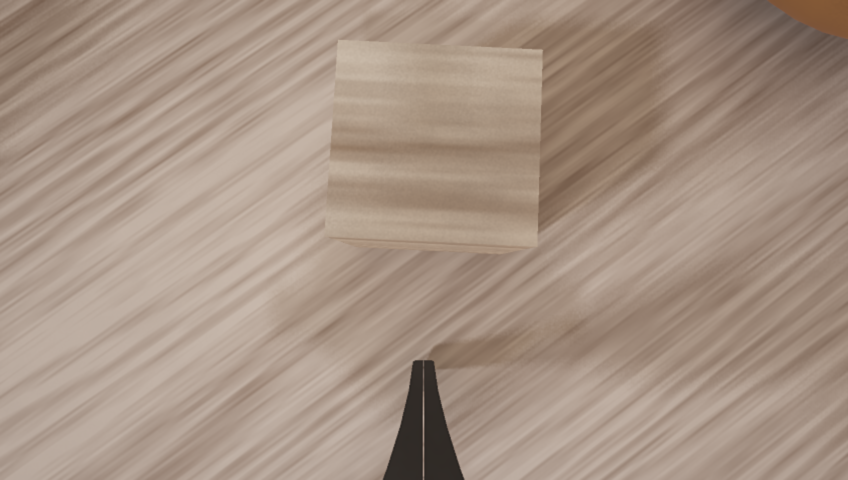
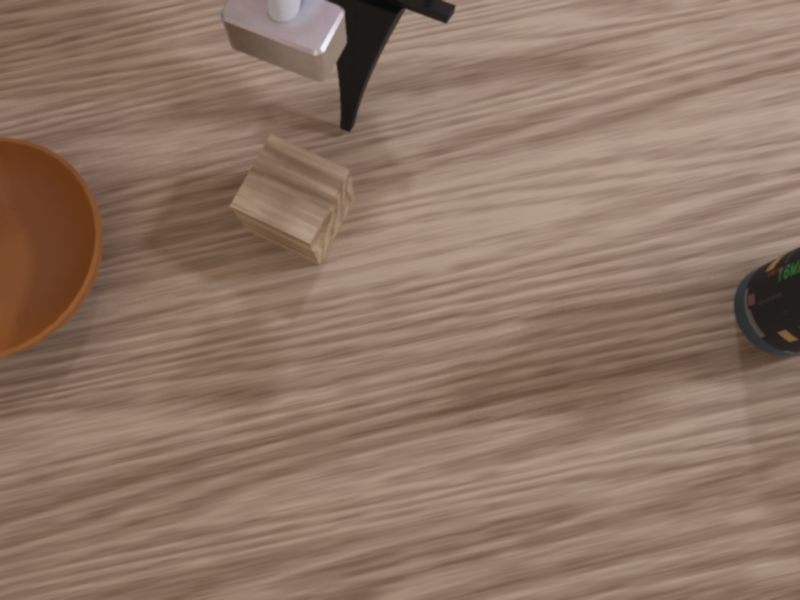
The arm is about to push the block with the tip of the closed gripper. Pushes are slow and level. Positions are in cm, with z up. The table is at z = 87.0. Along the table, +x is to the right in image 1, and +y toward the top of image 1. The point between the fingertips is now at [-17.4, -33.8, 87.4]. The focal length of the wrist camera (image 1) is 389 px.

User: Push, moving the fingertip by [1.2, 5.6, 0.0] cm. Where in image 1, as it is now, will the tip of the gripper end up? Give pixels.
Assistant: [455, 221]

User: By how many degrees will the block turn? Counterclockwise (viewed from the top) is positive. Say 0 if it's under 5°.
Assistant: 10

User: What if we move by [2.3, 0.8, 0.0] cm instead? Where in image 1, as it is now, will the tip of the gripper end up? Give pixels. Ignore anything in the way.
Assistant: [484, 344]

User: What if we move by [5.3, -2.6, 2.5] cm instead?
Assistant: [591, 470]

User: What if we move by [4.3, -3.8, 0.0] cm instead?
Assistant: [537, 470]
